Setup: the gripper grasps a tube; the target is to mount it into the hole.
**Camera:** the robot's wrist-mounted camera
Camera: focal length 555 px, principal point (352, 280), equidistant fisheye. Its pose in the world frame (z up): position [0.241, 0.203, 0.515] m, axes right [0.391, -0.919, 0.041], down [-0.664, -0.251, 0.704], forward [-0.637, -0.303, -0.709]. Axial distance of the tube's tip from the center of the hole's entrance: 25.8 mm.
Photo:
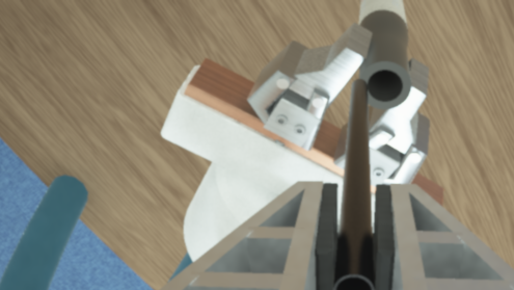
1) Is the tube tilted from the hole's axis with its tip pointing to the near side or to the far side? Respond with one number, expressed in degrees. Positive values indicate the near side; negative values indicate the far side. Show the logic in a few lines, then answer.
If it were straight, the tube would be seen about 23° from end-on
It's seen about 12° from end-on
Its tail end leans 23 - 12 = 11° to the near side, so its tip points to the far side
Answer: -11

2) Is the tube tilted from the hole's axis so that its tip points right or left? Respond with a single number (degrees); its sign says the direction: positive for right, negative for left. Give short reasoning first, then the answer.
Tip at (359, 86)
50 mm back along its center line: (358, 137)
If it were straight, that would be at (353, 178)
The difference has a component of 4.8 px right
At about 4.77 px/mm, that's 4.8 / 4.77 = 1.0 mm
Its tail end leans asin(1.0 / 50) = 1° that way, so its tip points left
Answer: -1

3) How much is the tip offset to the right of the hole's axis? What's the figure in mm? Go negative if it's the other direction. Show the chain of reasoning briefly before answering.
Tip at (359, 86), hole at (385, 85)
Gap along the axis ≈ 25.8 mm
Pushed straight in, it lands at (361, 56)
Its miss has a component of 23.8 px left
Scale that way ≈ 3.0 px/mm
Offset = 23.8 / 3.0 = 7.9 mm
Answer: -7.9

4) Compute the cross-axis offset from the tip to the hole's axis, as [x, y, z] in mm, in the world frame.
[-6.6, -11.5, 0.9]

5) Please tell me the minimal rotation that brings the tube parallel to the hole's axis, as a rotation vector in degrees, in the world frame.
[3, -11, 1]

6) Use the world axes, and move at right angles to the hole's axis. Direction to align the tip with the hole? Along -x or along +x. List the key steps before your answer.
Move right ≈ 7.9 mm, along [0.40, -0.91, 0.08]
Move to the far side ≈ 10.6 mm, along [-0.92, -0.40, 0.03]
x: 7.9 × 0.4 + 10.6 × -0.92 = -6.6 mm
Answer: -x

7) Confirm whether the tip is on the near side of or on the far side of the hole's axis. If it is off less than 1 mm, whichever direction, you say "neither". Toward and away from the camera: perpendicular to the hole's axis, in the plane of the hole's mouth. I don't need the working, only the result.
Near side

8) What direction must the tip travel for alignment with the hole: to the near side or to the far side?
Far side

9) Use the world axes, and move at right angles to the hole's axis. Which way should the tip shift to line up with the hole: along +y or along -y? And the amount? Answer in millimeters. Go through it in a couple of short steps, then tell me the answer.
Move right ≈ 7.9 mm, along [0.40, -0.91, 0.08]
Move to the far side ≈ 10.6 mm, along [-0.92, -0.40, 0.03]
y: 7.9 × -0.91 + 10.6 × -0.4 = -11.4 mm
Answer: -y, 11.4 mm

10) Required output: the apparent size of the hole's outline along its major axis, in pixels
36 px

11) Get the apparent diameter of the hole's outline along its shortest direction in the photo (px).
32 px

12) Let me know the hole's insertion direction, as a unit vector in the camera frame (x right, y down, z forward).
[0.04, -0.68, 0.73]

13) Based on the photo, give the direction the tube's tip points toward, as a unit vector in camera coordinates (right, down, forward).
[0.02, -0.53, 0.85]
